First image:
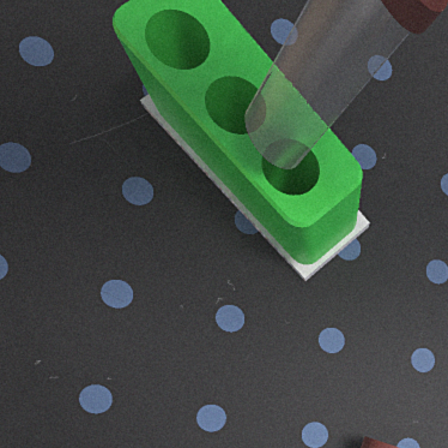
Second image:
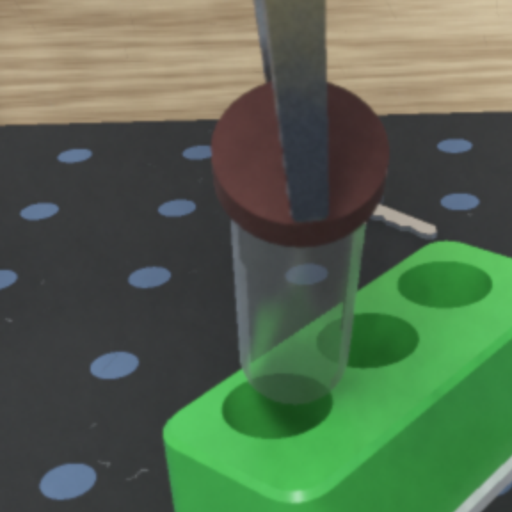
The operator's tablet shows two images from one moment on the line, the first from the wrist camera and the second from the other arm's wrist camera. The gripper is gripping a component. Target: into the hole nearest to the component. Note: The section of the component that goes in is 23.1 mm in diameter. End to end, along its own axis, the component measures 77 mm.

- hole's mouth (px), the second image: [277, 404]
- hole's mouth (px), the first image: [291, 167]
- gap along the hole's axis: 8.2 mm
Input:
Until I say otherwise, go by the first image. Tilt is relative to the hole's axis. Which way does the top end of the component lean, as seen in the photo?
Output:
Right
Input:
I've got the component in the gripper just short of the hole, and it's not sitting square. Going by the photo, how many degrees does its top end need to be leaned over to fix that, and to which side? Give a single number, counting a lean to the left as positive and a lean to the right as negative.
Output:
32°
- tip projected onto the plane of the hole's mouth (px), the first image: [276, 154]
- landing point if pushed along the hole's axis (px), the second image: [296, 387]
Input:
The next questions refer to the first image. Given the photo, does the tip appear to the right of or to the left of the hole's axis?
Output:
left
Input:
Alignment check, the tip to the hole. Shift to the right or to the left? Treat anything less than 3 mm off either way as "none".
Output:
right
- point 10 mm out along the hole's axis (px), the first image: [288, 148]
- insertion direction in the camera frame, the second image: [0.05, 0.88, 0.48]
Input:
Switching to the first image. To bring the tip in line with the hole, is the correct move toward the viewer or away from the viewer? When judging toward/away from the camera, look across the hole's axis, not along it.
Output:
toward
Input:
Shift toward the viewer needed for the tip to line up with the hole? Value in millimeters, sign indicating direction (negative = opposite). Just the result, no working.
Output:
5.5
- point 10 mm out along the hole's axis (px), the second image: [273, 365]
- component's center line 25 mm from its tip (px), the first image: [304, 93]
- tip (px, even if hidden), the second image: [294, 355]
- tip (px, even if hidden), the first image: [273, 138]
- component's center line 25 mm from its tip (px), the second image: [295, 302]
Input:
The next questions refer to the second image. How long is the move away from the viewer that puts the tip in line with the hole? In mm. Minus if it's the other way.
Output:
-5.9
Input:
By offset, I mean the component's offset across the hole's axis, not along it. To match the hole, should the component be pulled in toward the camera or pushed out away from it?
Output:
Pulled in
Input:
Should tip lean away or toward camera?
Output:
toward
